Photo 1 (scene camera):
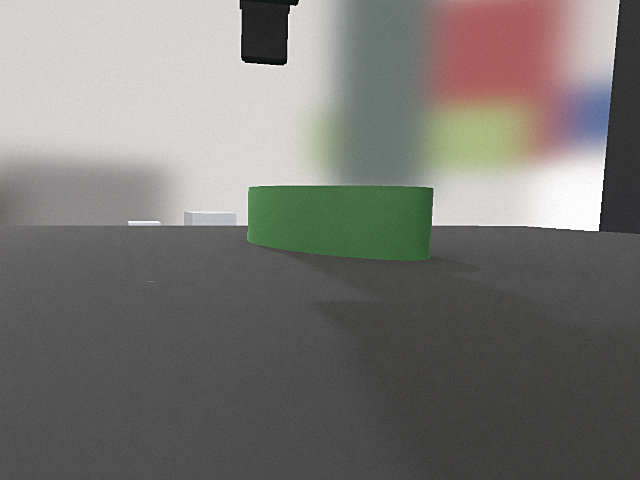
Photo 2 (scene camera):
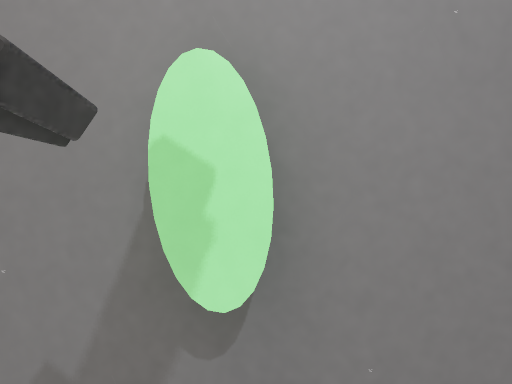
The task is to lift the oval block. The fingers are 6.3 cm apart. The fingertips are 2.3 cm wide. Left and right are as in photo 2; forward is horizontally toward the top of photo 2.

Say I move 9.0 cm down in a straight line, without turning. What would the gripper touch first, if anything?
The oval block
